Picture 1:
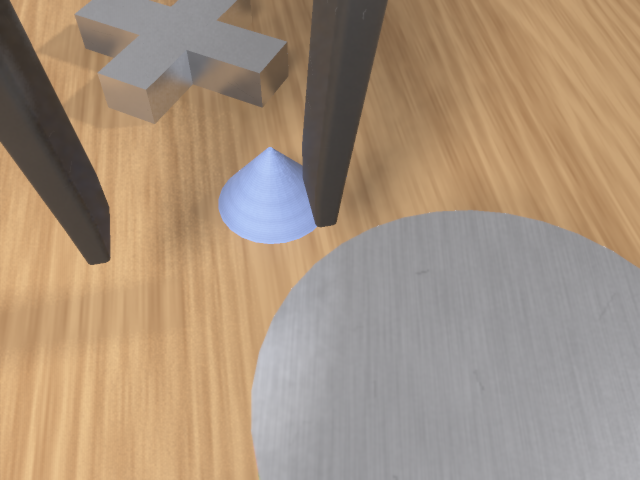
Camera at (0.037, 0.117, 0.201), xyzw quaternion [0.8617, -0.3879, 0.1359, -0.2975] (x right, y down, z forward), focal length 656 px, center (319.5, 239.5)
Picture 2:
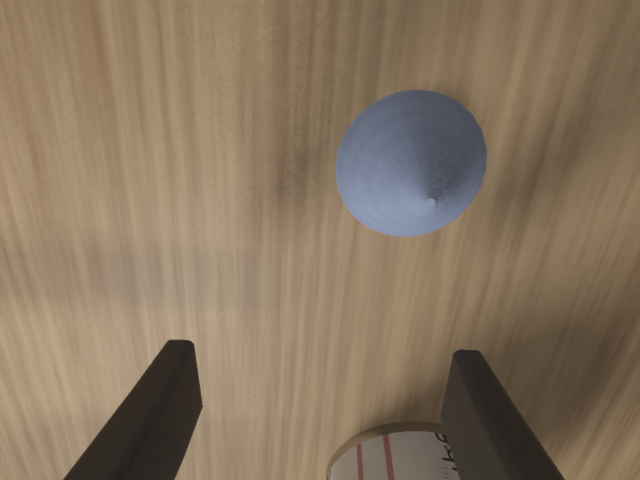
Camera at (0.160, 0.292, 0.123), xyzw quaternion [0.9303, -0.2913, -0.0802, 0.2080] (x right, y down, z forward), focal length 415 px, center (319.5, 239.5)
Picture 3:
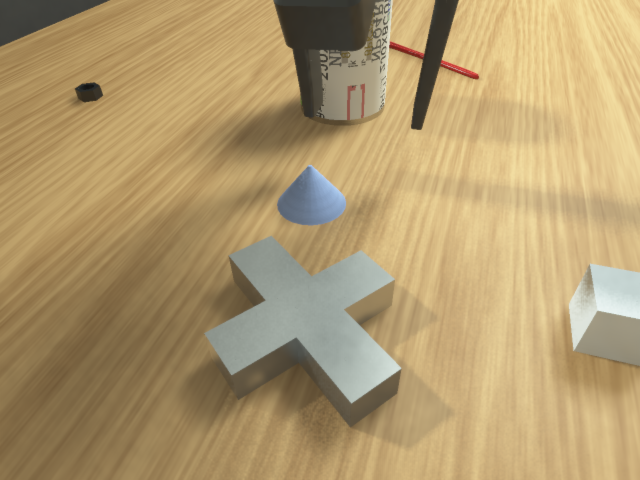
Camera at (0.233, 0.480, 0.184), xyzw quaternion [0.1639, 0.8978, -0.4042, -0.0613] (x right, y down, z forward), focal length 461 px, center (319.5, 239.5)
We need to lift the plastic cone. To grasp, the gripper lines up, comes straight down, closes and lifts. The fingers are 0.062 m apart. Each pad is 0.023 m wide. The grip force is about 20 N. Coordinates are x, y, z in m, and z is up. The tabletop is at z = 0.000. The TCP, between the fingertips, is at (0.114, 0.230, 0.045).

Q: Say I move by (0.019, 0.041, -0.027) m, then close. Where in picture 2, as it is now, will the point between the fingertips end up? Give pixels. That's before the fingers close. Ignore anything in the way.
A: (293, 178)

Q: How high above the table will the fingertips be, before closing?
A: 0.018 m

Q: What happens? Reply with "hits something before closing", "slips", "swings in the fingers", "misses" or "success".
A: hits something before closing
